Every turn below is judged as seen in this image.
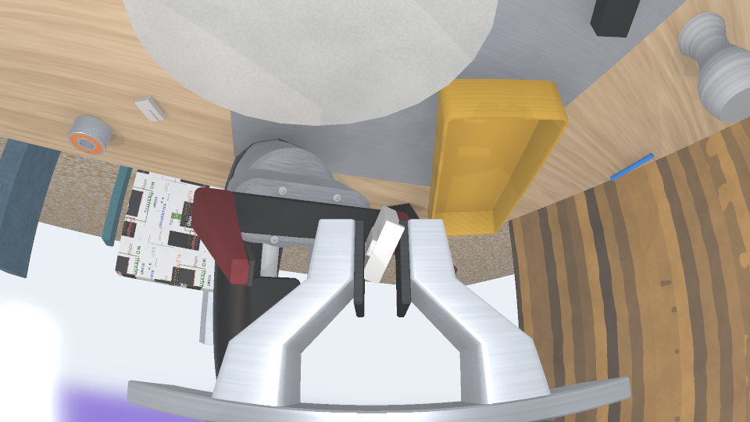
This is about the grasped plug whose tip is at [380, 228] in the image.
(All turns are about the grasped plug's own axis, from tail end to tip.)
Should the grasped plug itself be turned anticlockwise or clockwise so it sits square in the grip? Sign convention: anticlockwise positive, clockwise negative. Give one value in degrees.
+23
